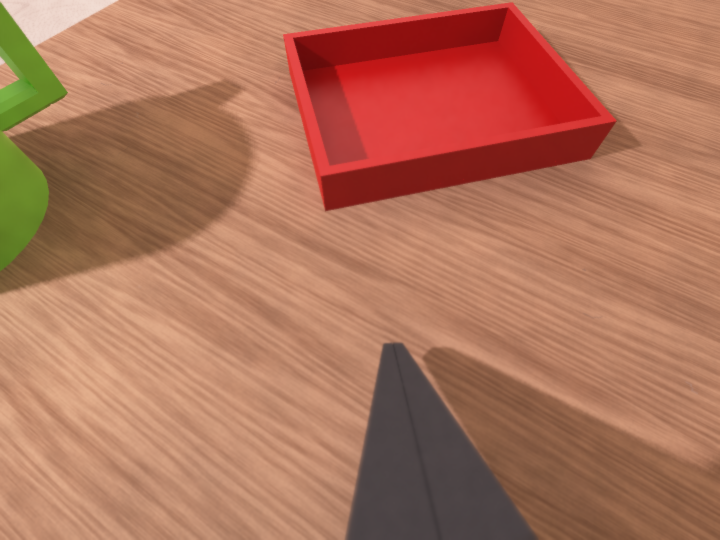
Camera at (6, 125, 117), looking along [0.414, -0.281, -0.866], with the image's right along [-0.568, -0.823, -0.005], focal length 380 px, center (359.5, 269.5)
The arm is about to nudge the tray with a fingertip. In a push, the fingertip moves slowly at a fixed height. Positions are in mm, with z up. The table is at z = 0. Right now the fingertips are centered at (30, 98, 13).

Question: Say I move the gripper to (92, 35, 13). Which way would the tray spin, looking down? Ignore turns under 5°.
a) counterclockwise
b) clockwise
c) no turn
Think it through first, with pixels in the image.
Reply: The push goes from (392, 347) to (424, 136).
In the image, it goes mostly up.
The center of mass is at (428, 101). Projected to the push's height, it's at (431, 87).
The push's line passes through the center of mass.
Pushing up, through the center of mass, slides it with almost no turn.
Answer: c
